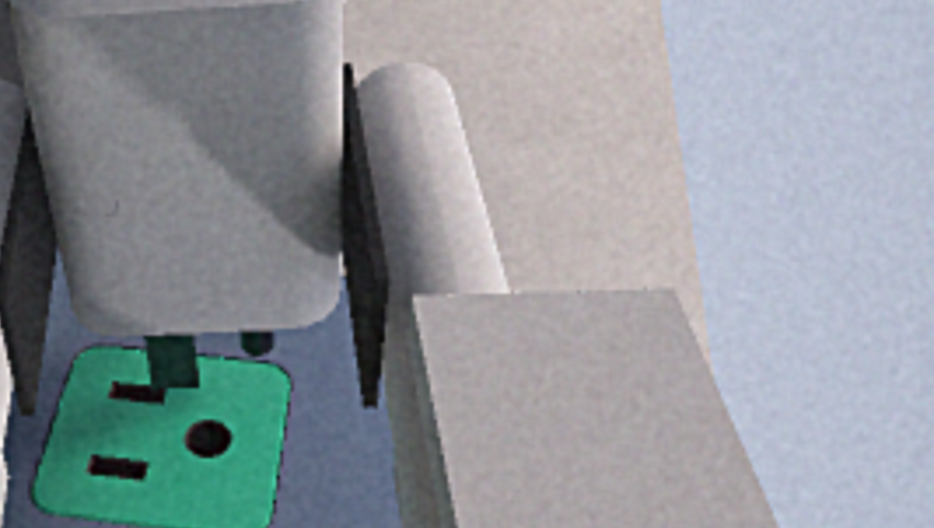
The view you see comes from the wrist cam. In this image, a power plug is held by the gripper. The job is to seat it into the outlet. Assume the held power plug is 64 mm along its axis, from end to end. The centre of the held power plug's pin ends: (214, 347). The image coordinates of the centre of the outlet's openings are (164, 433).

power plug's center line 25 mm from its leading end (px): (201, 211)
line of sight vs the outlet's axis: 38°
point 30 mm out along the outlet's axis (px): (149, 273)
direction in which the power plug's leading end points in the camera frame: [0.09, 0.75, 0.66]
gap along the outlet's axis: 6.8 mm
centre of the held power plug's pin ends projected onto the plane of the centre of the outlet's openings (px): (215, 380)
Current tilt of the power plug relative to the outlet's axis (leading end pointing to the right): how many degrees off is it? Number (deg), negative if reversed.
2
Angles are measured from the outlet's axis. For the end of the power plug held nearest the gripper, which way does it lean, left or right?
left
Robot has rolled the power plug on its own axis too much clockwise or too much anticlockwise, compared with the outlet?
anticlockwise
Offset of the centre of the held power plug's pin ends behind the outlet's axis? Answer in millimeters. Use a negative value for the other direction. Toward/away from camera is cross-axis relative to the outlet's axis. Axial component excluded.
8.6
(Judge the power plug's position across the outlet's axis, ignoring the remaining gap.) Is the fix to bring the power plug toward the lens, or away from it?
Toward the lens, 8.6 mm.
